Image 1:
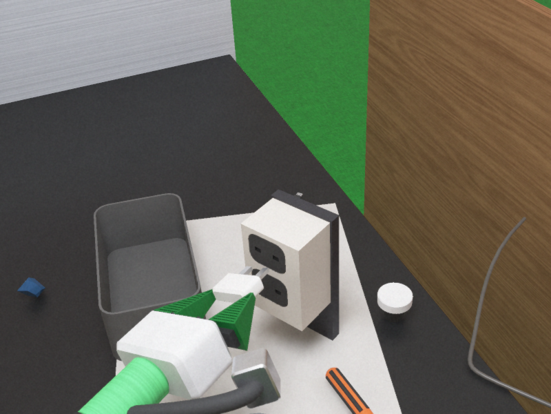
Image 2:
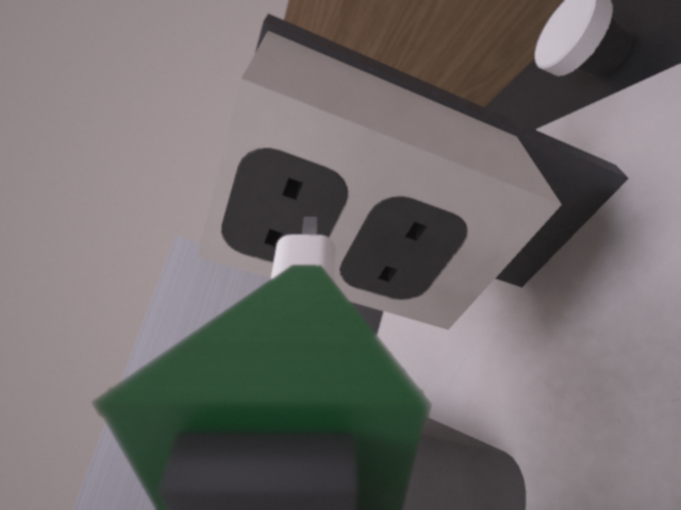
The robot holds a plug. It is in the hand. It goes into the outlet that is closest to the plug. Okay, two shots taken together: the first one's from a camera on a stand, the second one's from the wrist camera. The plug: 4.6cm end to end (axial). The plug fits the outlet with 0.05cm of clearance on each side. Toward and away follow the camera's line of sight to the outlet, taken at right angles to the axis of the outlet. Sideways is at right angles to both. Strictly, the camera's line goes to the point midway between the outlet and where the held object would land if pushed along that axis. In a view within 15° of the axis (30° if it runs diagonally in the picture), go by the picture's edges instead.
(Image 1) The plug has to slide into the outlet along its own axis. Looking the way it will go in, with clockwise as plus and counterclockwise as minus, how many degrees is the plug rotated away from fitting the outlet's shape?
-21.1°
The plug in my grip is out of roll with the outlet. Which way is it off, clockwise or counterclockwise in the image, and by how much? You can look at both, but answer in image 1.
Counterclockwise, by 21.1°.
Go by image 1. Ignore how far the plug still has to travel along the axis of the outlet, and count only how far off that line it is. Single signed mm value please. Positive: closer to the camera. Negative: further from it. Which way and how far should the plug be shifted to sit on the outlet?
12
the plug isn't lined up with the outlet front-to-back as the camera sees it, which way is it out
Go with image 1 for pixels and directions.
back, away from the camera
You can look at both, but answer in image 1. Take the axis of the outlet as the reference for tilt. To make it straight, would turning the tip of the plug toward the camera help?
Yes
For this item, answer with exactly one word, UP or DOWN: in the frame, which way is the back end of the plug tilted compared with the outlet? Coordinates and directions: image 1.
DOWN
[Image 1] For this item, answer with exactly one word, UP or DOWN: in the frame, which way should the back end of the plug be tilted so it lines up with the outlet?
UP
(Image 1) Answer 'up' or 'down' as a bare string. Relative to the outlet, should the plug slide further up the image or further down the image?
up
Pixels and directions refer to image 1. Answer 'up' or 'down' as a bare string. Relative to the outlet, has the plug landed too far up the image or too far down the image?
down
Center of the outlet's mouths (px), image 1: [266, 254]
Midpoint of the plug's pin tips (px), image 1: [258, 268]
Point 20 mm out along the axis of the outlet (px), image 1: [253, 265]
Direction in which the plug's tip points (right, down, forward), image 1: [0.57, -0.52, 0.63]
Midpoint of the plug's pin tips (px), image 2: [311, 252]
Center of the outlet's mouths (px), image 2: [282, 214]
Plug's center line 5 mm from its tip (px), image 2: [310, 261]
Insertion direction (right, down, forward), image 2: [0.02, -0.65, 0.76]
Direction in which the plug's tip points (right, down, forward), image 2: [0.00, -0.61, 0.79]
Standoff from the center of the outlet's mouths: 10 mm
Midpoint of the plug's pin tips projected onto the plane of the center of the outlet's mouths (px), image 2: [313, 232]
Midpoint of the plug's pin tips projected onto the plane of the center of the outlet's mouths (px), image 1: [265, 262]
